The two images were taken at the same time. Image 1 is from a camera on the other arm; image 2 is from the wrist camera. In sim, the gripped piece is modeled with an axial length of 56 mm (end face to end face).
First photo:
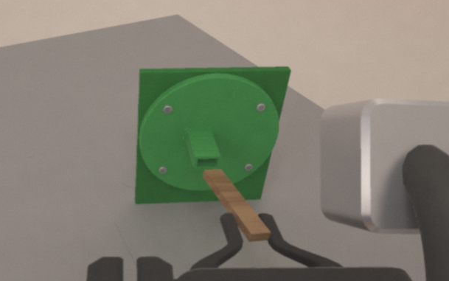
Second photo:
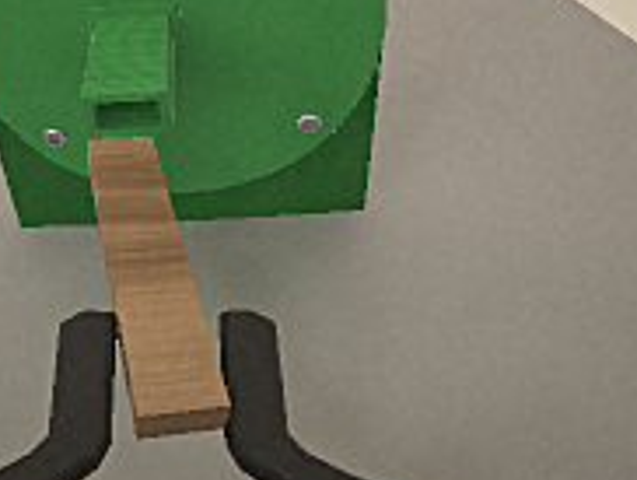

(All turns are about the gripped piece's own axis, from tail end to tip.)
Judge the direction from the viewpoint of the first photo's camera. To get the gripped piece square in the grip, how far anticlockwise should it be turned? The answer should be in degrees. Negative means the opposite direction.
3.0
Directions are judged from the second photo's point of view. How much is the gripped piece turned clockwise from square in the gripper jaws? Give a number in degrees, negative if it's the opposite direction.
3.0
